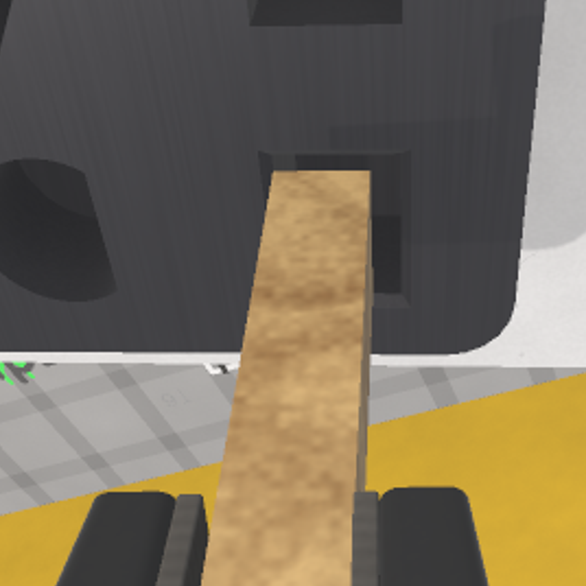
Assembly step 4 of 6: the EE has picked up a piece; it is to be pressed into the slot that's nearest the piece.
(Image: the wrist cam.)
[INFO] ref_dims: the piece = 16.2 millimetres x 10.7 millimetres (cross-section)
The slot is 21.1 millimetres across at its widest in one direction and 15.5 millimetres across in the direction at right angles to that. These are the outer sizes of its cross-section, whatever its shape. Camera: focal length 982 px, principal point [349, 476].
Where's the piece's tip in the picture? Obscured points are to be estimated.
[325, 230]
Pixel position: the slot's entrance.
[339, 234]
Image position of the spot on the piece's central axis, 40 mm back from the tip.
[301, 484]
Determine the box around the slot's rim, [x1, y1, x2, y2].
[270, 159, 401, 300]
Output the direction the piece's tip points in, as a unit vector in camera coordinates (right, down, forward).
[0.04, -0.73, 0.68]
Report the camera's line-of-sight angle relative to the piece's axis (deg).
33°
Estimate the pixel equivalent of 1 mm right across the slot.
7.9
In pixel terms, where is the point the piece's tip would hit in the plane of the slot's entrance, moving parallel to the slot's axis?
[331, 188]
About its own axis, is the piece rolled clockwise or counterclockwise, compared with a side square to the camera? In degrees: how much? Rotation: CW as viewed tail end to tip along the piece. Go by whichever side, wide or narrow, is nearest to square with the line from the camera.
Counterclockwise, 8°
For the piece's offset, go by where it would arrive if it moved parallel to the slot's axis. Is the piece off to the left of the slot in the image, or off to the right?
It's off to the left.
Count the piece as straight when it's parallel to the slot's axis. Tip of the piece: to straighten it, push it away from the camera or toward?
Toward
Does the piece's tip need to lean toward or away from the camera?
It needs to lean toward the camera.
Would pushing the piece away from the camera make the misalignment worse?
No
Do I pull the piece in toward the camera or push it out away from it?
Push it out away from the camera, 7 mm.
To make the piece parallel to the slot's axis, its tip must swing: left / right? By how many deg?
Right, 1°
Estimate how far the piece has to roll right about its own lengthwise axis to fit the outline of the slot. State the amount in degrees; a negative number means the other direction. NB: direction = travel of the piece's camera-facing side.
-1
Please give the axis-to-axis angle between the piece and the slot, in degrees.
3°
